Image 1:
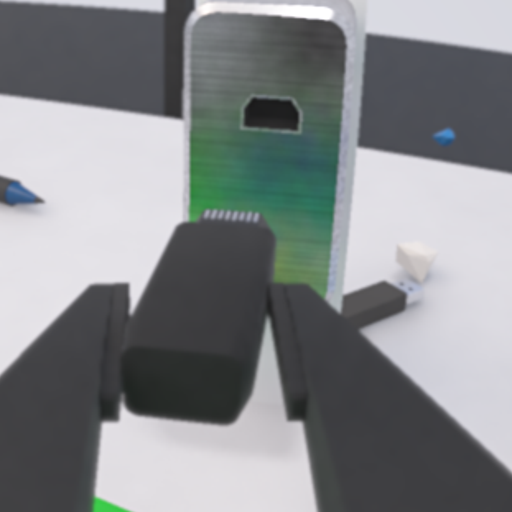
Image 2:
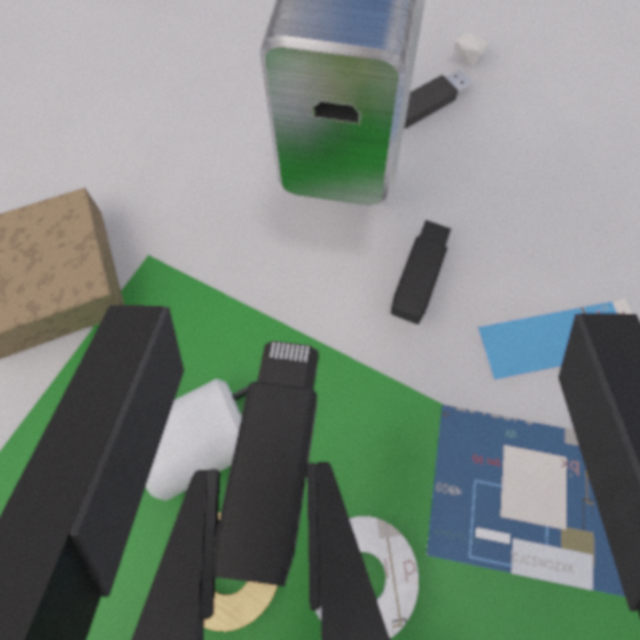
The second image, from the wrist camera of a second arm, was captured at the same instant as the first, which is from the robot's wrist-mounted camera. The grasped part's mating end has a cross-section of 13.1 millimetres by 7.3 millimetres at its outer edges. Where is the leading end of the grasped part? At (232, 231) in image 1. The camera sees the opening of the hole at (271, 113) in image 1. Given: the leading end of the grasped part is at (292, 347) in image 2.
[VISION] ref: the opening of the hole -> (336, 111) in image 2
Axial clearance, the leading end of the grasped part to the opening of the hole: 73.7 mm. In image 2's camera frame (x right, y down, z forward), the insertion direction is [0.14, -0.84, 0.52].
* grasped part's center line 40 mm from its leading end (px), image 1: (191, 354)
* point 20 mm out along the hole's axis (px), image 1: (262, 138)
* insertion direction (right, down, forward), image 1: [0.21, -0.40, 0.89]
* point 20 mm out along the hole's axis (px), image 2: (325, 165)
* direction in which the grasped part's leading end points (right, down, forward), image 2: [0.11, -0.82, 0.56]
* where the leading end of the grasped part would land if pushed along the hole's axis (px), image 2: (341, 109)
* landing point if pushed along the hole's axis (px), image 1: (277, 108)

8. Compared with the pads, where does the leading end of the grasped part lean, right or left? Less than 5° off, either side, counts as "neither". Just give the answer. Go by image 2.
right

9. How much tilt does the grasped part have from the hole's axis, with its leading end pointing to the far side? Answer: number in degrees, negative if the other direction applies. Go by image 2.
2

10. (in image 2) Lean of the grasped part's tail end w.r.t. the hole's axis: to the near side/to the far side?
near side

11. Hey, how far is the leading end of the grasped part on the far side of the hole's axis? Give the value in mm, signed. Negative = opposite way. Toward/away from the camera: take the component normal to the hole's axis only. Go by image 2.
-2

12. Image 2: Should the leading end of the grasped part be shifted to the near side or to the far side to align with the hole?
far side

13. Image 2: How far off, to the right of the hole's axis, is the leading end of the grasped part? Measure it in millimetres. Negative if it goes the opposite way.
1

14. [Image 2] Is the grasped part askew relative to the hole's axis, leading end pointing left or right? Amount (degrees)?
left, 1°

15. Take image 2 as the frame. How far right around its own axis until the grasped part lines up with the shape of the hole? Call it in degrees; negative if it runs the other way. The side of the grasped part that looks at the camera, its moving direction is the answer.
0

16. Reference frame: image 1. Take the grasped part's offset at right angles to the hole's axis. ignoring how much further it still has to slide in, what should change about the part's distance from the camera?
make it farther

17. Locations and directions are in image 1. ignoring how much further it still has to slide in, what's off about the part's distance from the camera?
it's too close
